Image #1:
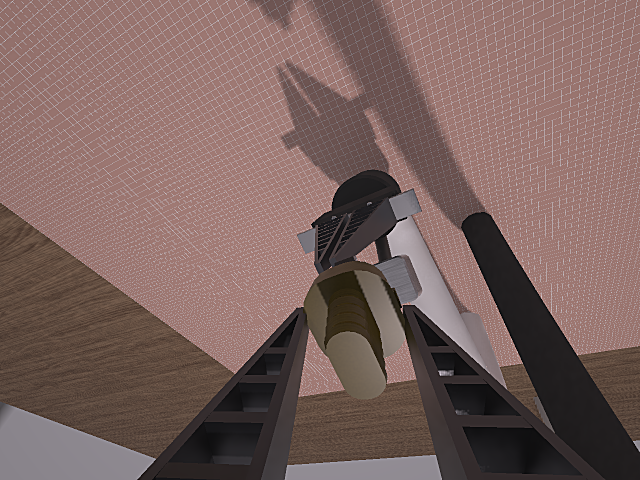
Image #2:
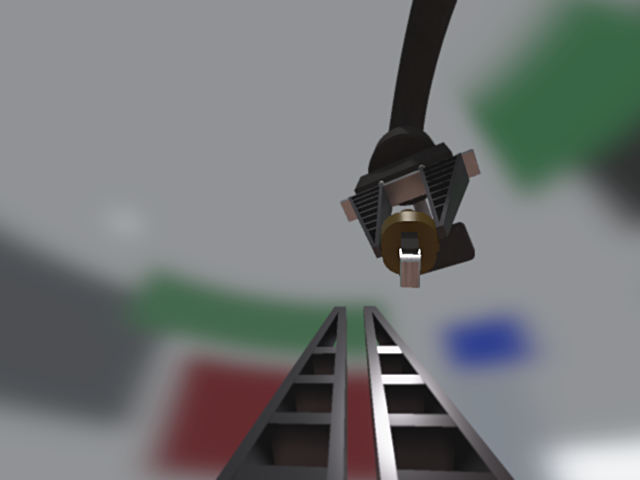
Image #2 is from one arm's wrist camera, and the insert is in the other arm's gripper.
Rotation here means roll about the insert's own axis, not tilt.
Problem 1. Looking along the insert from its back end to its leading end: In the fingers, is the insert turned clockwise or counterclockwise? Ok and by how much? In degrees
Counterclockwise, 19.8 deg
